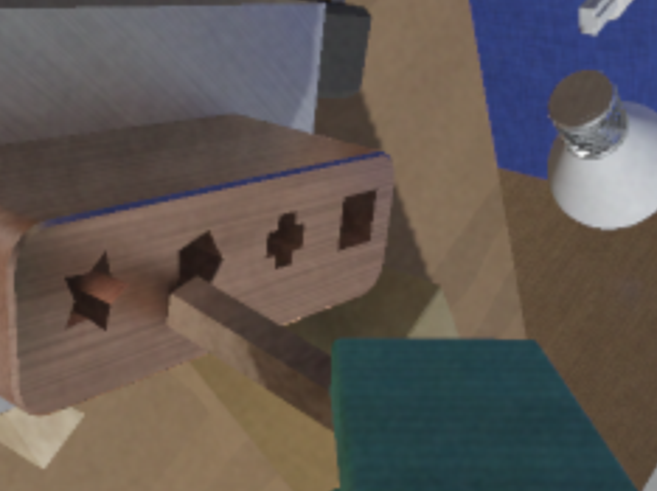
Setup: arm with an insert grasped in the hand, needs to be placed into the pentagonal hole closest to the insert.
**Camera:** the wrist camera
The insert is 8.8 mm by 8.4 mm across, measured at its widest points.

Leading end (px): (186, 303)
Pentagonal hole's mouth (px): (199, 265)
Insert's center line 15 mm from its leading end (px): (257, 347)
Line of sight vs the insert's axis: 54°
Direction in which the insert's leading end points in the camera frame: [-0.74, -0.47, 0.49]

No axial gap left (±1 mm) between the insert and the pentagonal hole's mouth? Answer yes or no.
Yes
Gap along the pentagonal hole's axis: 0.8 mm
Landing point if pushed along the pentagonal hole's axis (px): (182, 301)

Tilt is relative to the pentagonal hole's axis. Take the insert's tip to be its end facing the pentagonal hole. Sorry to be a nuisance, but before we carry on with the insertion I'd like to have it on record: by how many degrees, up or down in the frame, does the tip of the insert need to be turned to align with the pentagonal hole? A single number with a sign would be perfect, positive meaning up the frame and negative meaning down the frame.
-7°

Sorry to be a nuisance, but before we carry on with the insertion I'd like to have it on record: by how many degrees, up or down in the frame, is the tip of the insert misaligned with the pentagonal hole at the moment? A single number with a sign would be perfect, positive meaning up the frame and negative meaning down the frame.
+7°

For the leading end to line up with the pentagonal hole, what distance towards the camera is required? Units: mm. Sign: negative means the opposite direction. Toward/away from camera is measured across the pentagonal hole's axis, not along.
-0.3

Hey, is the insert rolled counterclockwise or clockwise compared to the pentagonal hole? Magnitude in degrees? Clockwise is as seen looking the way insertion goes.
1° counterclockwise

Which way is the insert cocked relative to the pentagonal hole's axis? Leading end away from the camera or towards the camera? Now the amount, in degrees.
4° towards

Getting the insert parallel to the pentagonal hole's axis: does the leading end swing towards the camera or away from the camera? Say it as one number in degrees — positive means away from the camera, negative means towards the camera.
4
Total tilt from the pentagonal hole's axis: 8°
